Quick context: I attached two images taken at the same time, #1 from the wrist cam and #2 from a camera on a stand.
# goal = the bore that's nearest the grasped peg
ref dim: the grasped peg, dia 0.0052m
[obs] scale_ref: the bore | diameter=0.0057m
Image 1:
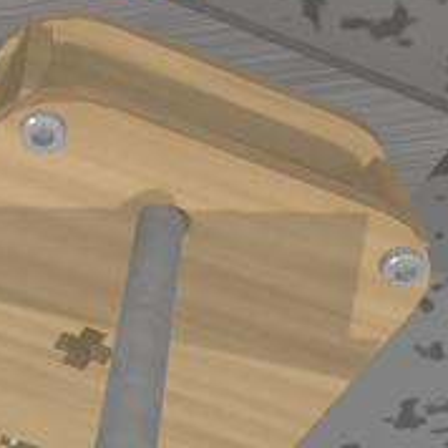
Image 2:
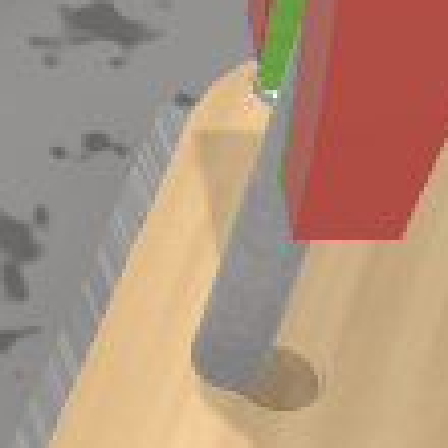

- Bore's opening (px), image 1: x=165, y=227
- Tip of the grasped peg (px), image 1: x=160, y=219
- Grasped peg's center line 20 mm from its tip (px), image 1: x=133, y=399
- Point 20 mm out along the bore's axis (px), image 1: x=182, y=403
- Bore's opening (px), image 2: x=277, y=373
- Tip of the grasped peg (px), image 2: x=227, y=359
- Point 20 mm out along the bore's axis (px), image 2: x=319, y=183
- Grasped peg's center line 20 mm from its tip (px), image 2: x=278, y=214
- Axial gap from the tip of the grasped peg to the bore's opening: 2.7 mm
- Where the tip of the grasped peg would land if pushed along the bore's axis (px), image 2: x=222, y=383
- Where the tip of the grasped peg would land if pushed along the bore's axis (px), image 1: x=159, y=200

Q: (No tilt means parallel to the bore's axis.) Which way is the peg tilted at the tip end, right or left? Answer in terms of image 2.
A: Left

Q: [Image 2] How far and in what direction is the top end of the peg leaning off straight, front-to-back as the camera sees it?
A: 10° toward the camera

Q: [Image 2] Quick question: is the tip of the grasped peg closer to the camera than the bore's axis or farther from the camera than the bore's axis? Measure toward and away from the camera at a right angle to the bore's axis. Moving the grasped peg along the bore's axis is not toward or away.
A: Closer

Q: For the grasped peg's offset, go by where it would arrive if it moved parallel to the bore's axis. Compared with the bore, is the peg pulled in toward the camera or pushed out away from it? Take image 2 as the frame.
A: Pulled in
